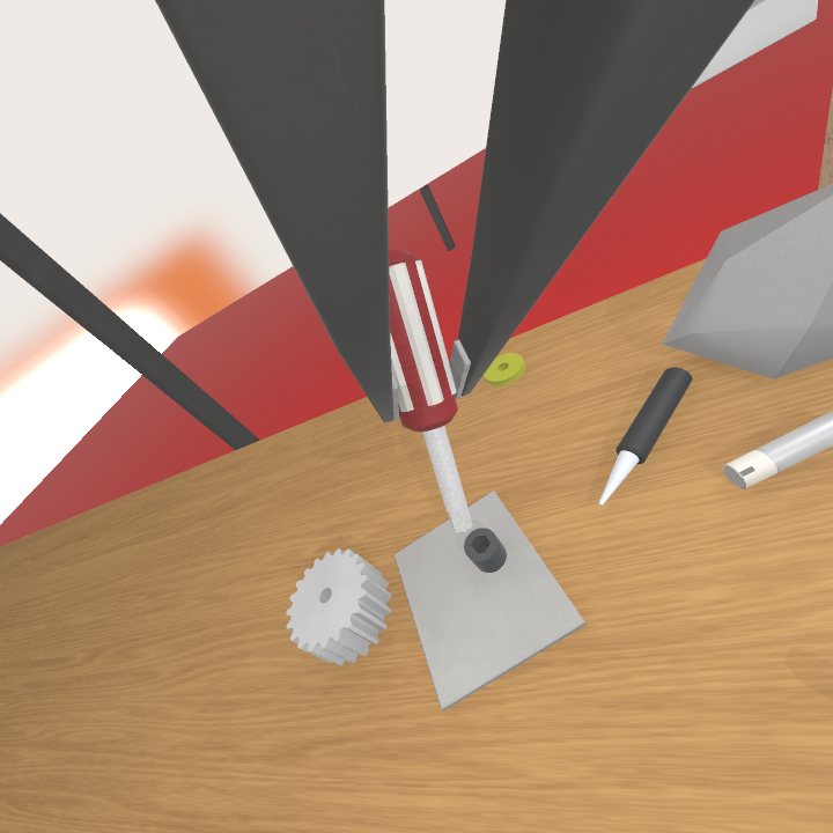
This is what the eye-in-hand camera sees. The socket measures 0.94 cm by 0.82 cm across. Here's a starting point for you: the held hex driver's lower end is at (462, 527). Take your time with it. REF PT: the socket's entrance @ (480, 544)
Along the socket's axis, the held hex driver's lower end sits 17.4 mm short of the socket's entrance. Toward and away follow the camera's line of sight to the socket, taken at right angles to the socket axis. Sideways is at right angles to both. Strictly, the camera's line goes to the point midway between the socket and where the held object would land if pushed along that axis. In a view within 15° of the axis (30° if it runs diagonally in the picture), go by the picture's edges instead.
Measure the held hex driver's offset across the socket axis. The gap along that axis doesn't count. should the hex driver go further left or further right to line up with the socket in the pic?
further right
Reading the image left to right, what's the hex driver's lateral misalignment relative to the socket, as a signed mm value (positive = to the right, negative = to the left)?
-1 mm
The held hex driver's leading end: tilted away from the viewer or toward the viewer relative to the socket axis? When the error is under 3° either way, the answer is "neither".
toward
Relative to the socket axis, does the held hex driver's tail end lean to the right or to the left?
right
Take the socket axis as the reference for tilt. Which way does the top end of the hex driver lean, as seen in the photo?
Right
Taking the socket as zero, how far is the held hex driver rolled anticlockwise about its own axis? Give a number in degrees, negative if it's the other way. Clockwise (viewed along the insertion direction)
4.3
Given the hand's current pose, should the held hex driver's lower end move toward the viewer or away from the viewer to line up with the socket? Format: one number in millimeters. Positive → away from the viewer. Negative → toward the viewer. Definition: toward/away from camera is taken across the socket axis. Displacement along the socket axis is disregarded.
0
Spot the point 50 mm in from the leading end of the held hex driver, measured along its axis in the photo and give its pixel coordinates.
(430, 419)
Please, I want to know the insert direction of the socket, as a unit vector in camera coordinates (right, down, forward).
[0.49, 0.66, 0.58]
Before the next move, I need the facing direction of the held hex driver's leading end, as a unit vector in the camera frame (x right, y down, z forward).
[0.29, 0.93, 0.24]
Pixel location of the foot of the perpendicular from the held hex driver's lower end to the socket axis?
(465, 525)
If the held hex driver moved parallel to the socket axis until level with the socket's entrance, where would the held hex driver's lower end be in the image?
(478, 546)
